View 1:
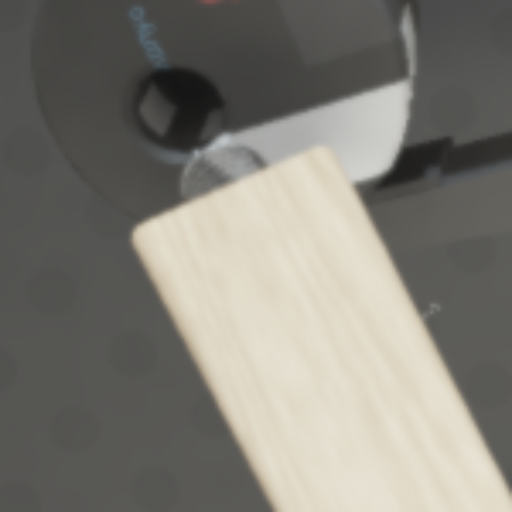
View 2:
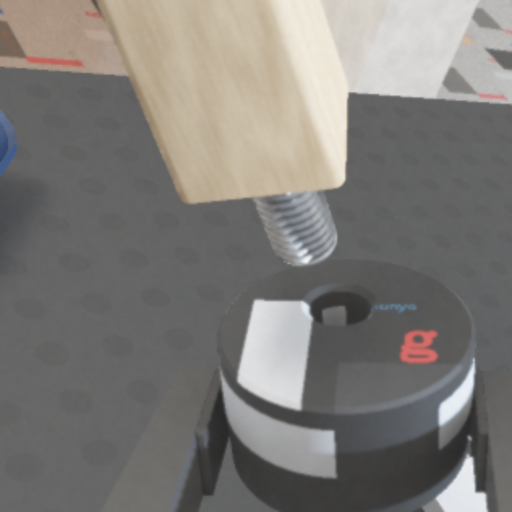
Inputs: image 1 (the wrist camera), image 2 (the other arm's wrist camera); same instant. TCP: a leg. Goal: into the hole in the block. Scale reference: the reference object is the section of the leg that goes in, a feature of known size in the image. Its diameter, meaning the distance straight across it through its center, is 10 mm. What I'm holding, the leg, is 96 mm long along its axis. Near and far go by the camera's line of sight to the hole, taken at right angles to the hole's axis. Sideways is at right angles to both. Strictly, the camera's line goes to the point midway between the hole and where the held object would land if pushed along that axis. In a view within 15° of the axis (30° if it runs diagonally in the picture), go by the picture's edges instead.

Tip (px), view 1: (226, 182)
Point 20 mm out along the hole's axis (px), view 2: (335, 198)
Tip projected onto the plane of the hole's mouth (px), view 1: (244, 130)
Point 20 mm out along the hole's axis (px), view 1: (149, 180)
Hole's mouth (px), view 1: (177, 113)
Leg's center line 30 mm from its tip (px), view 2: (248, 88)
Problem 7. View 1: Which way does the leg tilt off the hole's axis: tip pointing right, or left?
Left
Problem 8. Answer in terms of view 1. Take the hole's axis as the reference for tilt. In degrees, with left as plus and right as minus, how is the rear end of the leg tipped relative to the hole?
-19°
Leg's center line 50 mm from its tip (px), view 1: (346, 412)
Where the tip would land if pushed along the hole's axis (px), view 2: (311, 325)
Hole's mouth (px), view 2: (339, 303)
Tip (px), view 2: (306, 243)
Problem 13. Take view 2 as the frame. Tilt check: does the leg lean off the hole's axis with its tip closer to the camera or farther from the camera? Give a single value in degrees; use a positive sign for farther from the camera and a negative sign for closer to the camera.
16
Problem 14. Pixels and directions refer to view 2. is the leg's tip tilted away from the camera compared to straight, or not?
yes
